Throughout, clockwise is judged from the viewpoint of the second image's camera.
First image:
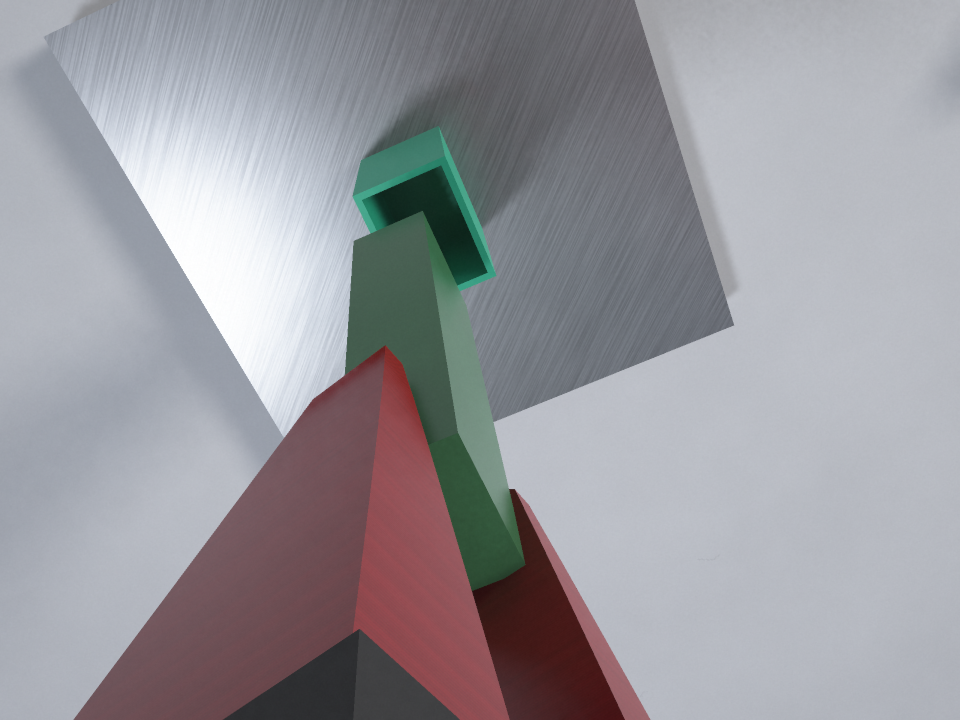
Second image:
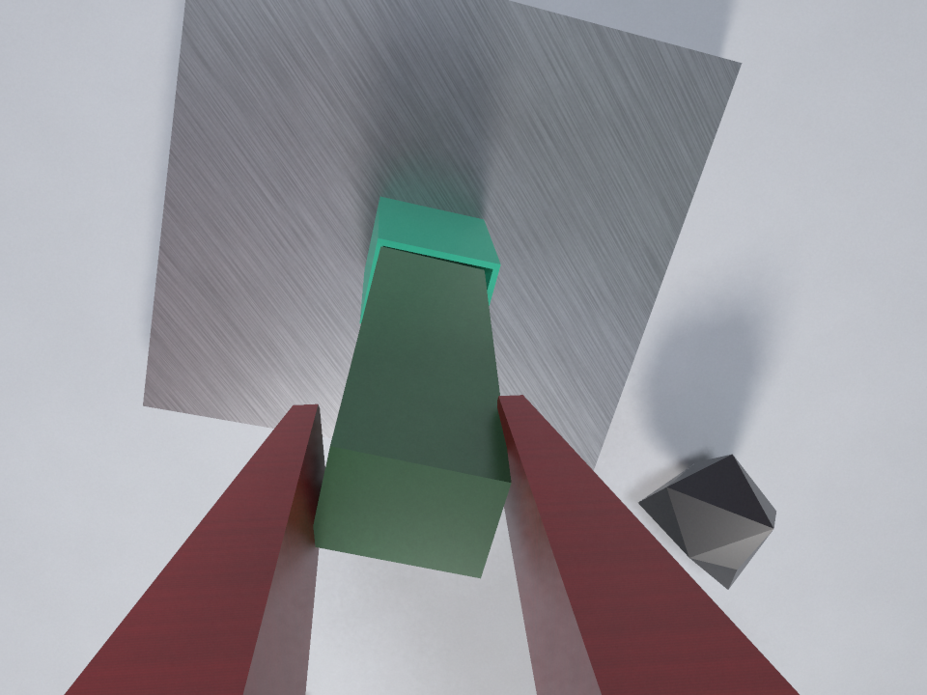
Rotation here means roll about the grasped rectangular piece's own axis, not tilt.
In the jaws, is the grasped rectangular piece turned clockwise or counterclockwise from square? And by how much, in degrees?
14.5° clockwise

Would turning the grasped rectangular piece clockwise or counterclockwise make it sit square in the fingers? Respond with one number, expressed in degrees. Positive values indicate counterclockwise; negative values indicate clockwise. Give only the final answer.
14.5
